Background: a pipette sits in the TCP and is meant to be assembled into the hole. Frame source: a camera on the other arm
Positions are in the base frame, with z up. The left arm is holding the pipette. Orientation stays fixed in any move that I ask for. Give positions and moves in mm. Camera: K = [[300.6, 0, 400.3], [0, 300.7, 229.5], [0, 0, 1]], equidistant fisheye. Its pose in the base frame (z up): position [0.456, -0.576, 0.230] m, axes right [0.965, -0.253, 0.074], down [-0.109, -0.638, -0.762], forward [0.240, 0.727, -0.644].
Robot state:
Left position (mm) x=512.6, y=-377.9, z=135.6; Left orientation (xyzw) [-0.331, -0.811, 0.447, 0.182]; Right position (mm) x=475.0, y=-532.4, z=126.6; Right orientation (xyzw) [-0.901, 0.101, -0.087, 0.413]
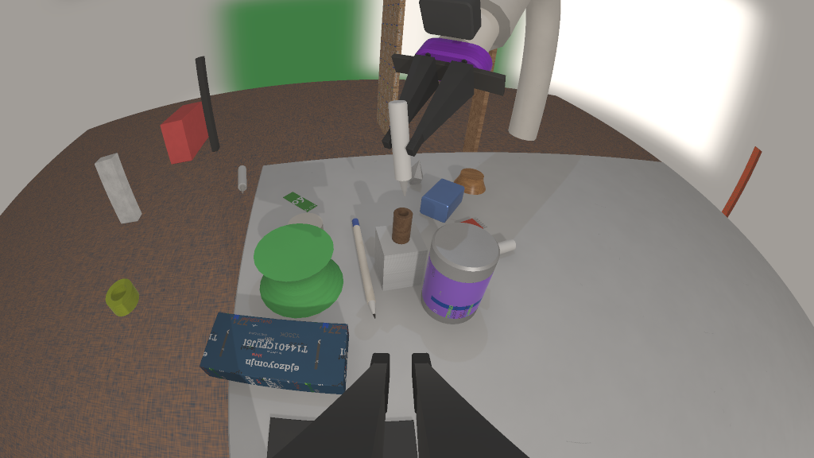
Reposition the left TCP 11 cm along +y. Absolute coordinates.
x=512.6, y=-267.9, z=135.6
